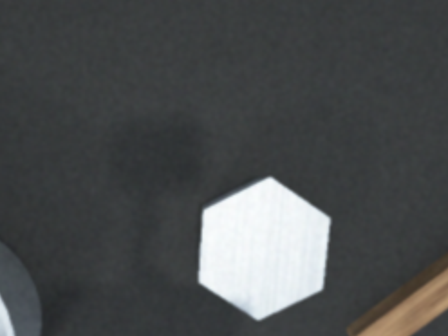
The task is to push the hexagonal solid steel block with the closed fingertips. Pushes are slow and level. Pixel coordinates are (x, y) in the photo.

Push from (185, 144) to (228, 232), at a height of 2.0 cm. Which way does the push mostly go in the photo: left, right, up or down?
down

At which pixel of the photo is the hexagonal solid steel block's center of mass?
(258, 244)

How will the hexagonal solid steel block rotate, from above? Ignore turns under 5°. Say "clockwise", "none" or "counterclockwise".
counterclockwise
